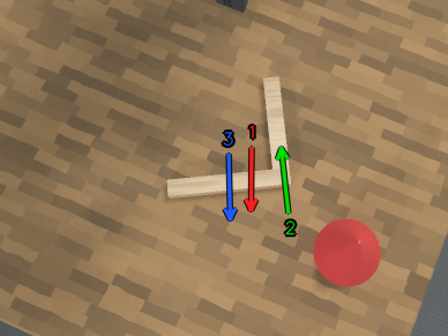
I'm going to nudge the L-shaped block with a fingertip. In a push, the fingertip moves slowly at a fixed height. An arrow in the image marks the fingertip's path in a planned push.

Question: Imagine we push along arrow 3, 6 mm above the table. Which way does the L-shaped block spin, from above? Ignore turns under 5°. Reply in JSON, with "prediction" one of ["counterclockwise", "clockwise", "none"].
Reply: {"prediction": "counterclockwise"}
